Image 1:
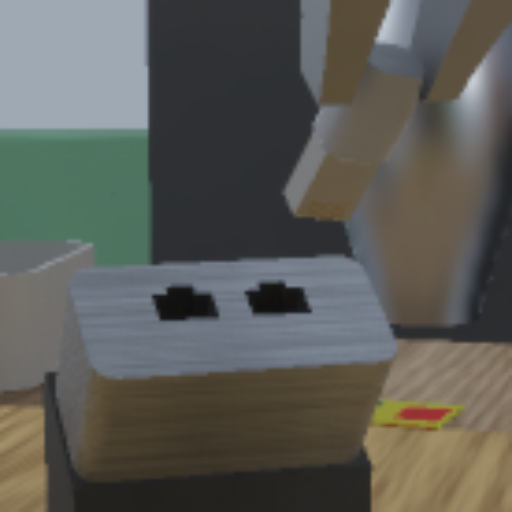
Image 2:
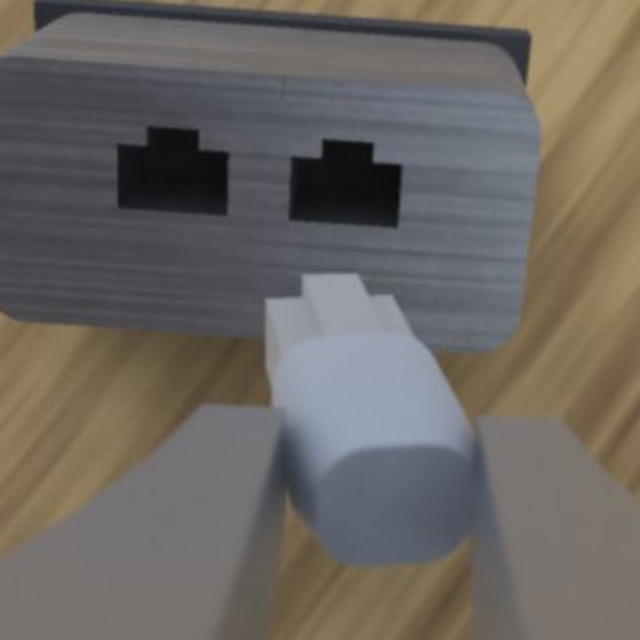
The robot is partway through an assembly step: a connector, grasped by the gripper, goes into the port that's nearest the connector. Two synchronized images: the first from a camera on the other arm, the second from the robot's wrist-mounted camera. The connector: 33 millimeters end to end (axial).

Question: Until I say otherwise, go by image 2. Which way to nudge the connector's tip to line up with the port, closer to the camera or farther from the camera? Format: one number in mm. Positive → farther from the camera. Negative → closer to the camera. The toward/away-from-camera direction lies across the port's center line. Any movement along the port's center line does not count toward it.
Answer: -5
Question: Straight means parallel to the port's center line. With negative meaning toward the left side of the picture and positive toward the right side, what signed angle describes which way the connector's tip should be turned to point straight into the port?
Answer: +11°
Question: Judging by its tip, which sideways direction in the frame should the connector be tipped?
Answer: Right
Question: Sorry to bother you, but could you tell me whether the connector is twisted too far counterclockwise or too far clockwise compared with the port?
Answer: Counterclockwise
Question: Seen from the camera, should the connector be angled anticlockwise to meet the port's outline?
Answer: No
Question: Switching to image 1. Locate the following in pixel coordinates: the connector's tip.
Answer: (315, 208)
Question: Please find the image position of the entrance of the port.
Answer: (278, 301)
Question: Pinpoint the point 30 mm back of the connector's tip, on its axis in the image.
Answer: (385, 74)
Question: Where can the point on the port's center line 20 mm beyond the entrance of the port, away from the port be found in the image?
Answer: (298, 226)
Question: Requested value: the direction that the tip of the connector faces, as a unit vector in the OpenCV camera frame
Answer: [-0.31, 0.66, 0.69]
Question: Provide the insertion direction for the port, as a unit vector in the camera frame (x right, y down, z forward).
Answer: [-0.13, 0.65, 0.75]
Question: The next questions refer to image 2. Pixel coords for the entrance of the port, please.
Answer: (345, 192)
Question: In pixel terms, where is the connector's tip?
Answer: (328, 329)
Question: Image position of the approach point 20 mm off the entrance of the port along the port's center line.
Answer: (336, 249)
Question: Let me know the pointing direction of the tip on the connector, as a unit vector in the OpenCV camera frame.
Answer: [-0.18, -0.41, 0.90]
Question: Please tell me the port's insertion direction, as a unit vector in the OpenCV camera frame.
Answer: [0.02, -0.41, 0.91]
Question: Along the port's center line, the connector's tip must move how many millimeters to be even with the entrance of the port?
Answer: 29 mm
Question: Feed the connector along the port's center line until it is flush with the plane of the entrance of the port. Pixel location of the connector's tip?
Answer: (342, 234)
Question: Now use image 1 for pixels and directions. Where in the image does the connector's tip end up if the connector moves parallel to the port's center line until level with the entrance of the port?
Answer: (284, 318)
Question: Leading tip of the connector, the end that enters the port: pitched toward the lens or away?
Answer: Toward the lens
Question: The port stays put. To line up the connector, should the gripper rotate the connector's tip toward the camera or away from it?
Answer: Rotate the tip 6° away from the camera.
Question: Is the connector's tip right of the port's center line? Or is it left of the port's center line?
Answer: right
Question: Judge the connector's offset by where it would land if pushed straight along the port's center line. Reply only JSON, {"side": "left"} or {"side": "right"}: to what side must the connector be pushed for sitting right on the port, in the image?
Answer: {"side": "left"}
